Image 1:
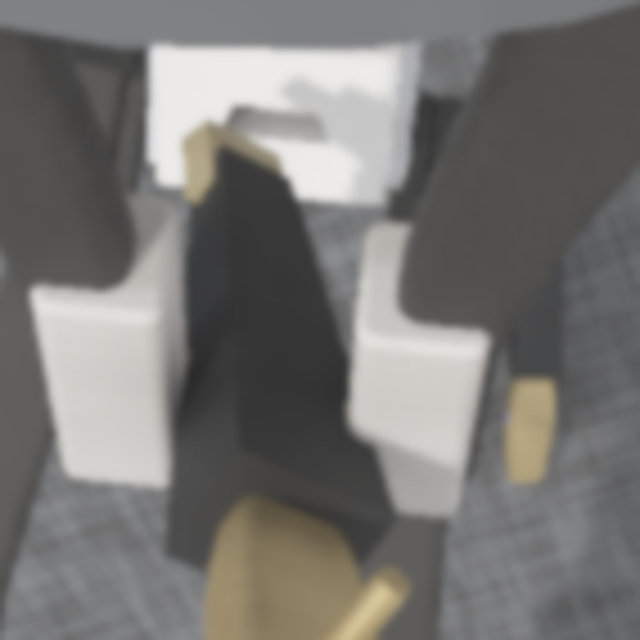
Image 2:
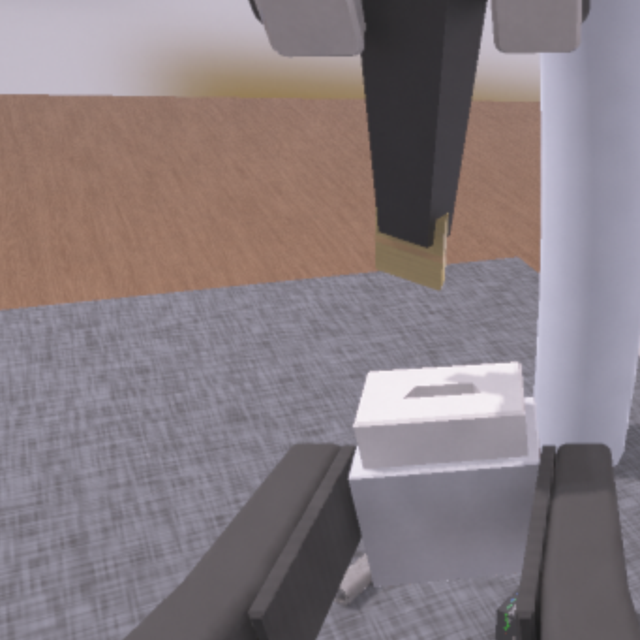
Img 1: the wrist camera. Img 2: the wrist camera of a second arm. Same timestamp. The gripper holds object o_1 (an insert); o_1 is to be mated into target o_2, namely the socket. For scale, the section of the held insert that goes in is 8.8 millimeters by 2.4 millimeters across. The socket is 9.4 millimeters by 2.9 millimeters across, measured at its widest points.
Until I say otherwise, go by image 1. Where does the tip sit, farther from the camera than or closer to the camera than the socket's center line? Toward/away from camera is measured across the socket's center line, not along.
closer
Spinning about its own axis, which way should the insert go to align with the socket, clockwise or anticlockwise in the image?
It should go anticlockwise.
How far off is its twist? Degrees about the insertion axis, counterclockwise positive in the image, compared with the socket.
-28
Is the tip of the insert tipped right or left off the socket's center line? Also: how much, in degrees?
left, 10°
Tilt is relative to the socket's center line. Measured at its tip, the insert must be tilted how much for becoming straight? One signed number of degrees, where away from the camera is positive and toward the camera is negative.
+2°
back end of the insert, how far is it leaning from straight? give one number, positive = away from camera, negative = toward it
+2°
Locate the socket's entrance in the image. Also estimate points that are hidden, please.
[274, 123]
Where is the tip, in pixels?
[236, 147]
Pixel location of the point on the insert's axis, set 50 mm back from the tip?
[285, 579]
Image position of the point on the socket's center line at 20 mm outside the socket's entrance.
[249, 246]
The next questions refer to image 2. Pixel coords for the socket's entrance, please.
[442, 390]
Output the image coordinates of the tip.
[413, 277]
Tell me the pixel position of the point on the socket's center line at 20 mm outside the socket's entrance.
[419, 228]
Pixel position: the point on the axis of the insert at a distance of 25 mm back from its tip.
[420, 43]
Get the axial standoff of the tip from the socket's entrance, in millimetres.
13 mm
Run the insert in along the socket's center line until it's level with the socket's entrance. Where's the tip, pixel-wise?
[428, 374]
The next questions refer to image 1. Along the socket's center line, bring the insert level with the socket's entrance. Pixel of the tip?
[253, 70]
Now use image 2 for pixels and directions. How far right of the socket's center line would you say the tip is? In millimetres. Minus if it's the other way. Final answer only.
-1
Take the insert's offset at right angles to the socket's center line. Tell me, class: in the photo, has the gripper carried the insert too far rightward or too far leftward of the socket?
It has carried it too far leftward.
